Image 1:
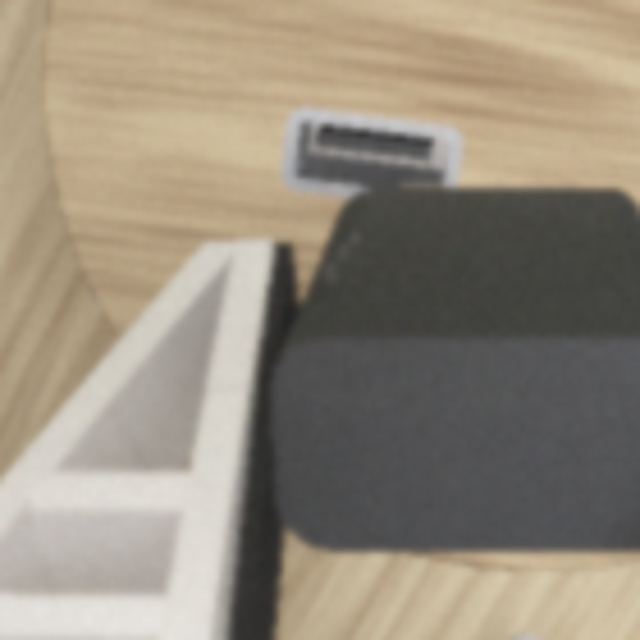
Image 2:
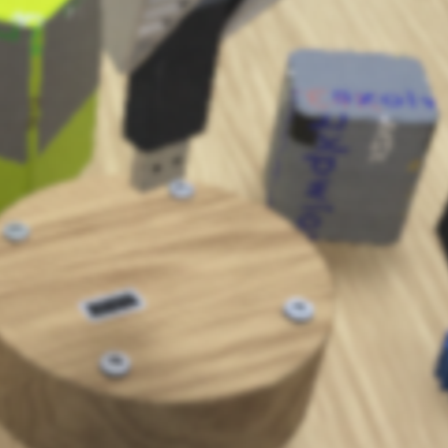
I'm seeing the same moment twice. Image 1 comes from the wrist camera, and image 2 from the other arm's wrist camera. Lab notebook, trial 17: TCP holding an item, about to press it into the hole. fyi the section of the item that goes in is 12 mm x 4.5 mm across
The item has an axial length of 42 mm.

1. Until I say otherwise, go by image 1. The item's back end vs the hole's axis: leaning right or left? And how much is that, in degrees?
0 deg
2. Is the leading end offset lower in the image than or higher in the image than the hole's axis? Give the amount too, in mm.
1.6 mm higher
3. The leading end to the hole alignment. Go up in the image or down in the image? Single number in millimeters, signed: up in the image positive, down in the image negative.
-1.6
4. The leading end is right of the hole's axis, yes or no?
yes
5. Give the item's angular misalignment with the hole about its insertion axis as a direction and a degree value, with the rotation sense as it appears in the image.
anticlockwise 8 deg
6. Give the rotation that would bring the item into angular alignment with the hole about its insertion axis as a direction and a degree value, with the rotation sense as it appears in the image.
clockwise 8 deg
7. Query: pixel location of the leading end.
(490, 218)
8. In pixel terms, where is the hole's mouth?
(371, 158)
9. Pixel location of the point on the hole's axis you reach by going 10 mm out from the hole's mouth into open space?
(362, 182)
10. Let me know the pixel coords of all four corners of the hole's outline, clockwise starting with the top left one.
(300, 120), (450, 139), (442, 197), (293, 177)
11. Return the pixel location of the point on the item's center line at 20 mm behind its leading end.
(491, 300)
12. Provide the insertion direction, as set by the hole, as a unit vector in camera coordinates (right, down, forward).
[0.02, -0.35, 0.94]
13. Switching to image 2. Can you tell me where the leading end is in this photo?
(157, 182)
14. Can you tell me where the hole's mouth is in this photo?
(112, 305)
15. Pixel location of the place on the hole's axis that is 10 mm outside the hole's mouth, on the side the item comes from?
(116, 271)
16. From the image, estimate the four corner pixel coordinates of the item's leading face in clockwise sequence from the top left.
(128, 185), (172, 169), (185, 179), (141, 195)
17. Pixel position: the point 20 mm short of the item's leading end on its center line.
(168, 100)
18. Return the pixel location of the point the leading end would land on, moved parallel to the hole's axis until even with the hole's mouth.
(142, 287)
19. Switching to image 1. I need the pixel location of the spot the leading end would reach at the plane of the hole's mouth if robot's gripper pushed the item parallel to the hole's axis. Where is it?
(490, 140)
